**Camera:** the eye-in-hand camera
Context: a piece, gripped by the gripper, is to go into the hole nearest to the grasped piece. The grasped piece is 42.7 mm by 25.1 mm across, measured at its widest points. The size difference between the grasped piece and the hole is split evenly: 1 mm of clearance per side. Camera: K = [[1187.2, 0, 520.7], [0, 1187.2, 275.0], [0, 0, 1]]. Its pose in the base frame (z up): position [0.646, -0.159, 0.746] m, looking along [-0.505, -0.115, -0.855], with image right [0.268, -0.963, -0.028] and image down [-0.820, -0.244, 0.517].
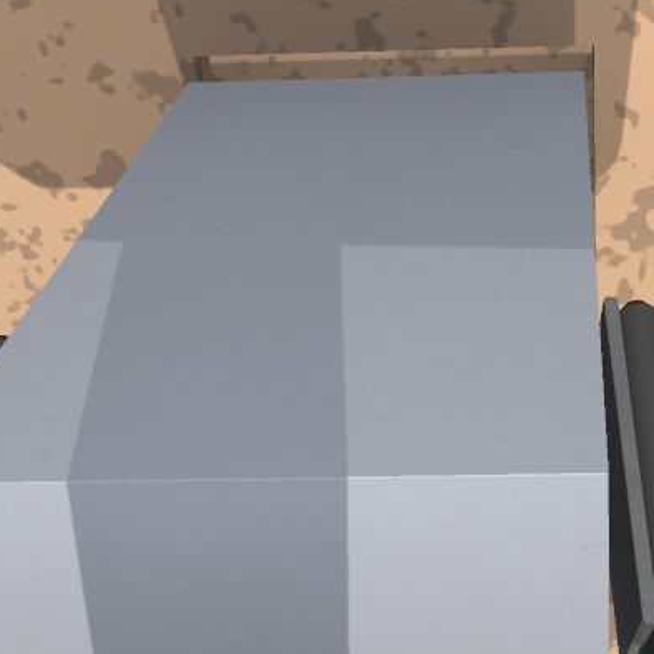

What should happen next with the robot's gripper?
It's lined up and straight, so slide it straight in.
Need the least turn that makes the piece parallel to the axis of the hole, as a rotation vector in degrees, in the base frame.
[0, 0, 0]
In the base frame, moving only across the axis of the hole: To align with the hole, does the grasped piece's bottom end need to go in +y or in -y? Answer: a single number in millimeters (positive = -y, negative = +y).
+0.2
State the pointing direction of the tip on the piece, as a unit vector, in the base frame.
[-0.01, 0.00, -1.00]
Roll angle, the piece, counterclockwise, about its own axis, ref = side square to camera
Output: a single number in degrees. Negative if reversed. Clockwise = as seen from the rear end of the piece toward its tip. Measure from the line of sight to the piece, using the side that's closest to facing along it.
+18.1
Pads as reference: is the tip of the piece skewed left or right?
Right
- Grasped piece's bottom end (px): [395, 181]
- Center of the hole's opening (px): [402, 161]
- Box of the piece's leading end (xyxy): [188, 70, 586, 281]
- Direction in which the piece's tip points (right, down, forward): [0.02, -0.51, 0.86]
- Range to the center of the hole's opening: 14.0 cm
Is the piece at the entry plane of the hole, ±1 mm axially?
No
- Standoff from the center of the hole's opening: 5.2 mm
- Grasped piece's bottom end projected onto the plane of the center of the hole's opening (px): [401, 161]
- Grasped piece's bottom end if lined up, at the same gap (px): [397, 181]
